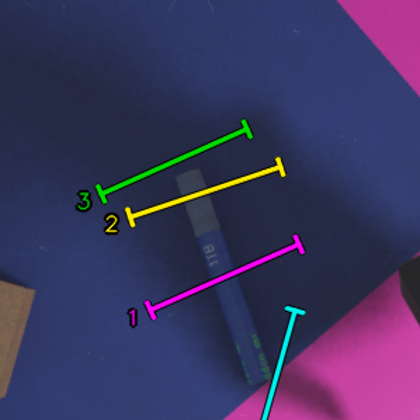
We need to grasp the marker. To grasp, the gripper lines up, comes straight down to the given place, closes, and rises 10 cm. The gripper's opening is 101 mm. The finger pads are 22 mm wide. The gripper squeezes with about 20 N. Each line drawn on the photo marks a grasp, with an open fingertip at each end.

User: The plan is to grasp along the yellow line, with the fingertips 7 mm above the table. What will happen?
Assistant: It's held firmly, and lifts cleanly.
